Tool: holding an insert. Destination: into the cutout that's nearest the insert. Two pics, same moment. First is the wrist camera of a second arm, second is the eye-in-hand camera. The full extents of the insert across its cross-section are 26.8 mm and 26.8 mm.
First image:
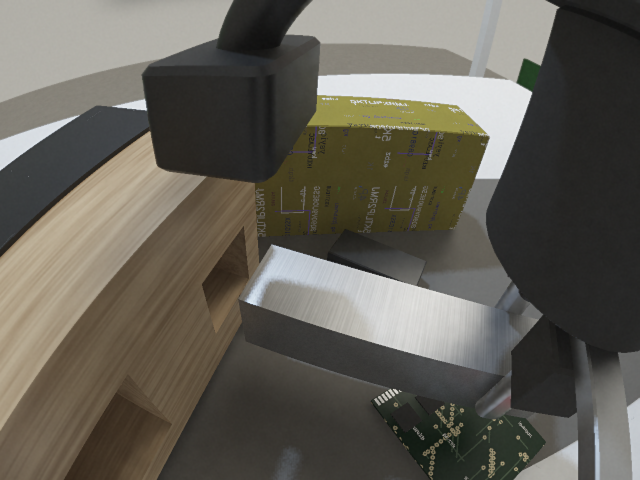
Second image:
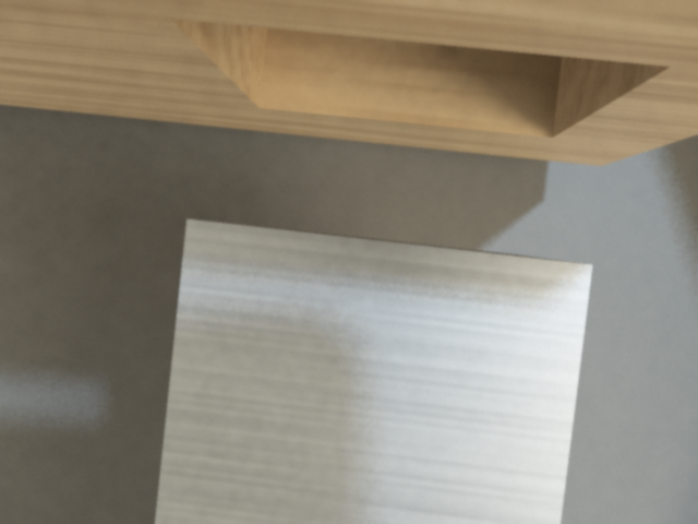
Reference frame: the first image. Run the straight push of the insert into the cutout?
Yes. It's lined up and straight, so push it straight in.

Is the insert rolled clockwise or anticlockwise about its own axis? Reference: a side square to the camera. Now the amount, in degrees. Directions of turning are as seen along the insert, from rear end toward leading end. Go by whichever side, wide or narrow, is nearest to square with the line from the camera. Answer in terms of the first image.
Clockwise, 34 deg
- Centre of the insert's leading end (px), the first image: [258, 294]
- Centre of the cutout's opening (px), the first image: [228, 281]
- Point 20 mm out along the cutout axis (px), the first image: [277, 297]
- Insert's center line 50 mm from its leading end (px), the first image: [390, 335]
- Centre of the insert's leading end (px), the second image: [387, 240]
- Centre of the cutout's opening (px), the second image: [408, 92]
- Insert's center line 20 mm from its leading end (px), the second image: [360, 473]
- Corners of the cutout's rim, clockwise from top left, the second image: [170, 18], [671, 66], [552, 137], [259, 107]
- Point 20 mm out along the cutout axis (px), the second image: [382, 333]
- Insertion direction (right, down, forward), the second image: [0.11, -0.99, -0.03]
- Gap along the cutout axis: 0.0123 m
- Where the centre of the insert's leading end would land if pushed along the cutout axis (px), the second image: [403, 95]
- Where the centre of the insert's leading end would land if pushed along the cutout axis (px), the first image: [228, 284]

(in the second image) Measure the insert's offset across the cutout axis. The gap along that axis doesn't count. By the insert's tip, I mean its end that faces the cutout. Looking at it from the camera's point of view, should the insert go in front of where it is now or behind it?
front
